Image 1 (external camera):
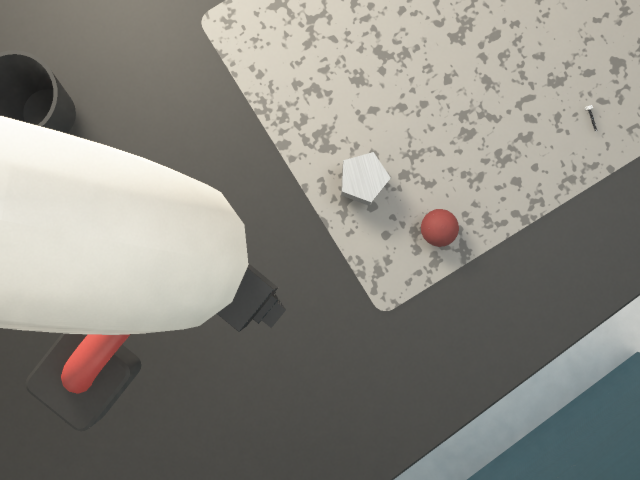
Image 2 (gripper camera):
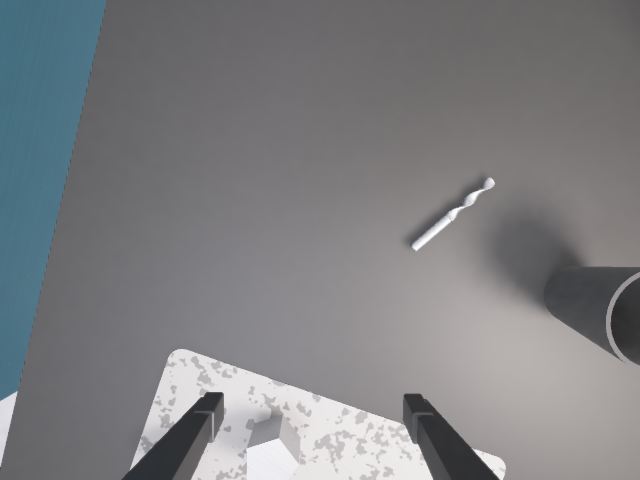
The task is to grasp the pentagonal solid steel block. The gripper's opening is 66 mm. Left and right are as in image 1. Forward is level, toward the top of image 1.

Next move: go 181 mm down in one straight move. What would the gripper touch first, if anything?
The table
